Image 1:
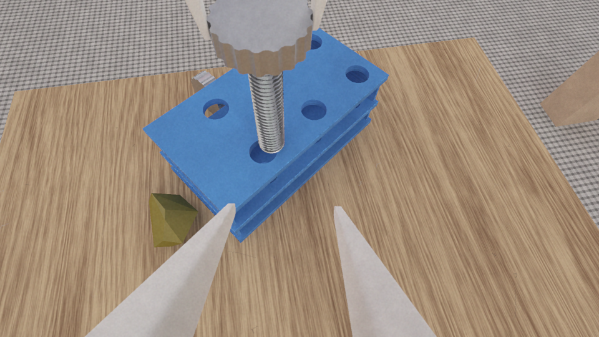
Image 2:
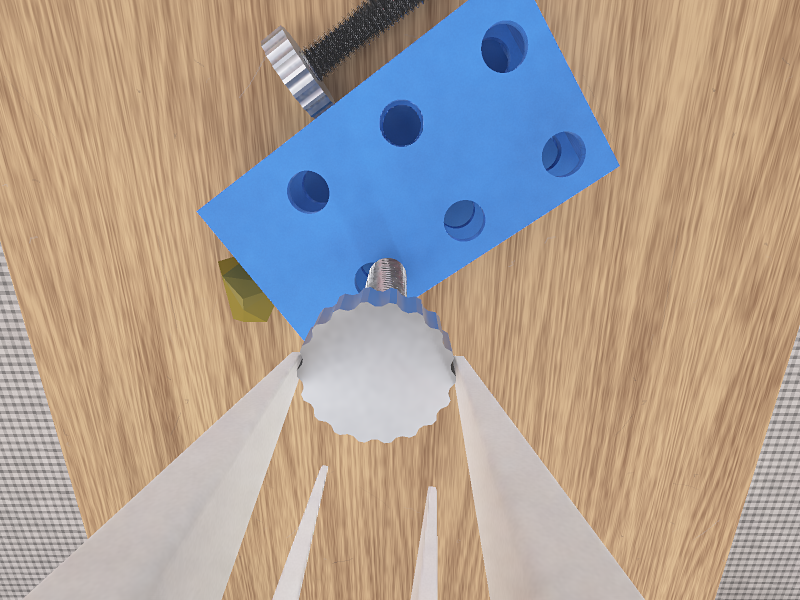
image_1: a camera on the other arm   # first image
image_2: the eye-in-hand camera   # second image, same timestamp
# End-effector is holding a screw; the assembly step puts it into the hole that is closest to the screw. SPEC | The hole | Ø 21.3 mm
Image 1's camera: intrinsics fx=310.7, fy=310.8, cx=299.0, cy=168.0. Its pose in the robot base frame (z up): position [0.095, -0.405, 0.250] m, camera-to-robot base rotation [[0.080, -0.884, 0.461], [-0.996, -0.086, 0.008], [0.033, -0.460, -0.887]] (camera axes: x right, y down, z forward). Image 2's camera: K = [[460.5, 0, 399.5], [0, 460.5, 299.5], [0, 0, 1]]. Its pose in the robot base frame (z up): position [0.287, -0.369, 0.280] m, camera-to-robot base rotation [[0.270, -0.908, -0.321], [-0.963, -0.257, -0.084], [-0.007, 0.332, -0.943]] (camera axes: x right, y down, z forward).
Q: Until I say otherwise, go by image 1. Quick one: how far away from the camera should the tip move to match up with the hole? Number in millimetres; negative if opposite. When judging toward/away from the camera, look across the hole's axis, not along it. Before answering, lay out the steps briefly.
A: Image 1: tip at (271, 143), hole at (263, 151)
Image 2: tip at (387, 275), hole at (374, 281)
Let g be the gap along the axis, d the offset away from image 1's camera, and s the offset to the right in image 1
s ≈ 7.1 mm
In image 1 it looks 5.4 mm out along the axis: 0.51 g + 0.86 d - 0.03 s = 5.4
In image 2 it looks -4.6 mm out along the axis: 0.3 g - 0.94 d - 0.15 s = -4.6
Solving: g = 3.0 mm, d = 4.7 mm
So: -4.7
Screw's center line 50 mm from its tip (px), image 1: (267, 99)
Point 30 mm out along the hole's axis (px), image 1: (259, 128)
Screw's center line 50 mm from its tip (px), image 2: (384, 308)
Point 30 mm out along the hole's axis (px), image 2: (370, 300)
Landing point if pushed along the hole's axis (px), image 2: (388, 273)
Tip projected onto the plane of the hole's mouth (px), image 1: (271, 145)
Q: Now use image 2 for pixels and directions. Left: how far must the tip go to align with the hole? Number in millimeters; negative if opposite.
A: 6.6
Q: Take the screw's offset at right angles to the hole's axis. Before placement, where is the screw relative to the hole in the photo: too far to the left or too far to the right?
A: It's too far to the right.
